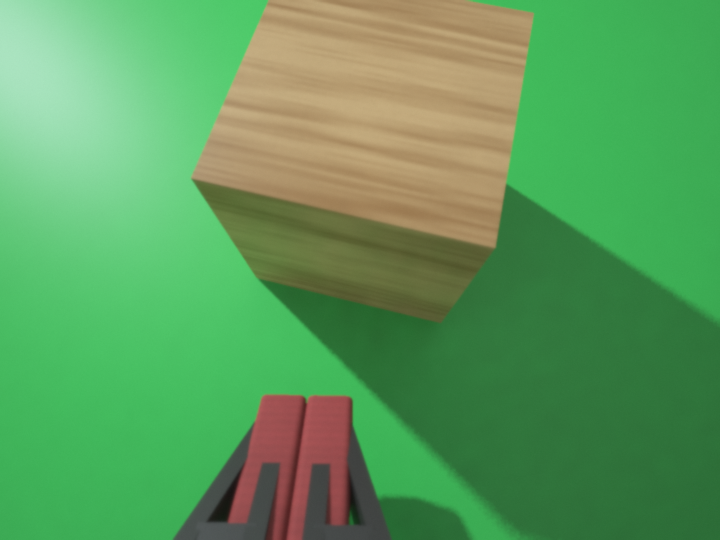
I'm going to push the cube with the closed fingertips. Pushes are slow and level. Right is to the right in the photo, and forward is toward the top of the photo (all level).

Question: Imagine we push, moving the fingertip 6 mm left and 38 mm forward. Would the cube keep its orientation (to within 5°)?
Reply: No

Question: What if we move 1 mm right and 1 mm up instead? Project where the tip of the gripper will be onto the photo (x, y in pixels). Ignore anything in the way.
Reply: [314, 411]

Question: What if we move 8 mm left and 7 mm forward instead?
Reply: [267, 373]

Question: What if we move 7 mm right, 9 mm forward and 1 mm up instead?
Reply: [346, 361]
